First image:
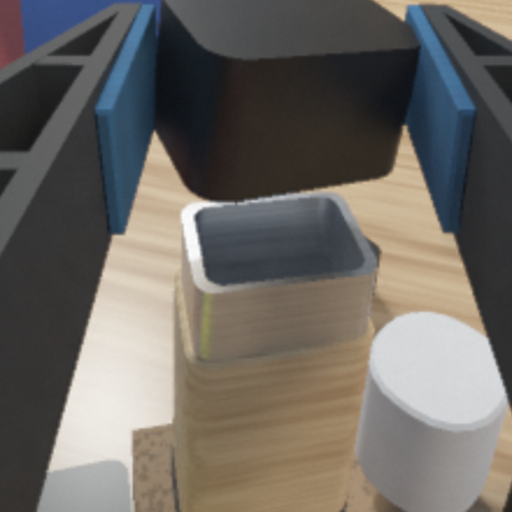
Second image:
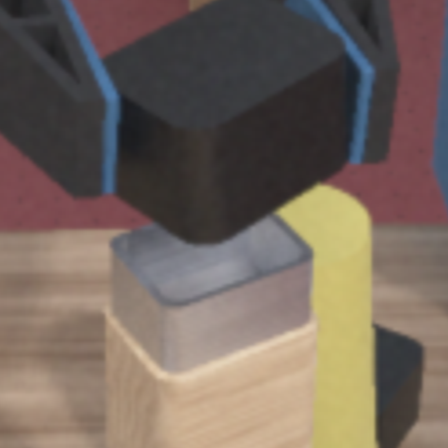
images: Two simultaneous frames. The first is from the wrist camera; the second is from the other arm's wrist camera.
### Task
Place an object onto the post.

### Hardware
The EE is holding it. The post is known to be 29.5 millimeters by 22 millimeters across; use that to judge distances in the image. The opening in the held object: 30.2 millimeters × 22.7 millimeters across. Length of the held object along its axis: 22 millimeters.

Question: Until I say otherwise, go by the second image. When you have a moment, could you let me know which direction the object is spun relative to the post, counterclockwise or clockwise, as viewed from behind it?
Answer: Counterclockwise
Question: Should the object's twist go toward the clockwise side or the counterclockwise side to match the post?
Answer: clockwise
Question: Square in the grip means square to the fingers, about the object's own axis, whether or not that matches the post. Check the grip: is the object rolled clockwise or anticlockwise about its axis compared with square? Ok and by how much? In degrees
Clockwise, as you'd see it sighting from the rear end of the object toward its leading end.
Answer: 24° anticlockwise
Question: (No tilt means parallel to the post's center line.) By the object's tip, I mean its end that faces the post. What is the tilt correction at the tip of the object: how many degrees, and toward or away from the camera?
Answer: 2° toward the camera
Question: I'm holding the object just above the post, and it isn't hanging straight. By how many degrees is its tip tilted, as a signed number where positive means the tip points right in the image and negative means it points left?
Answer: 4°
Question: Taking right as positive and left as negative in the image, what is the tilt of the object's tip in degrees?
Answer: 4°
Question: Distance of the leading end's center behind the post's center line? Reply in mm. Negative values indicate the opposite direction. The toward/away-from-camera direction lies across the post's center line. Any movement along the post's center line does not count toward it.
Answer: -1
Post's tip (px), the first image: (276, 236)
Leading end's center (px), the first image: (271, 142)
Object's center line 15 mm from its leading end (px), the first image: (285, 57)
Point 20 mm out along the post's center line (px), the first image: (285, 133)
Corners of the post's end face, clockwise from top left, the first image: (179, 204), (340, 189), (383, 272), (196, 295)
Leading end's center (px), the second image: (227, 171)
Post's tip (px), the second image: (211, 248)
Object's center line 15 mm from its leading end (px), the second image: (222, 94)
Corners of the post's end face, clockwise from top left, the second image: (103, 239), (252, 189), (322, 256), (166, 313)
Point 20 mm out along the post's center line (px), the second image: (212, 149)
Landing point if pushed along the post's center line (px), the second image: (226, 254)
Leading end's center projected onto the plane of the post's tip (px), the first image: (265, 227)
